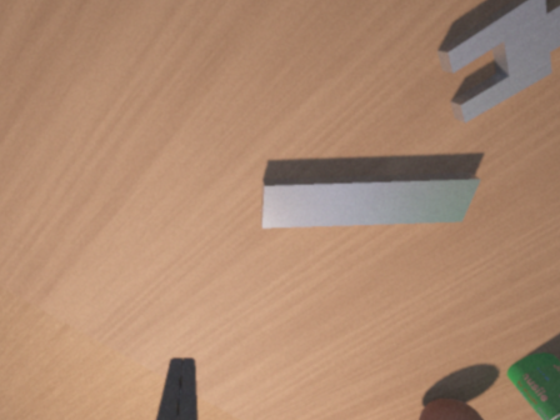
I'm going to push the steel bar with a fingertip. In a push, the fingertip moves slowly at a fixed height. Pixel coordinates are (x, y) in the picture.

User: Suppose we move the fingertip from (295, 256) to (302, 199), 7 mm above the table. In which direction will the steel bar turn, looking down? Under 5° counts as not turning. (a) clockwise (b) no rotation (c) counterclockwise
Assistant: a
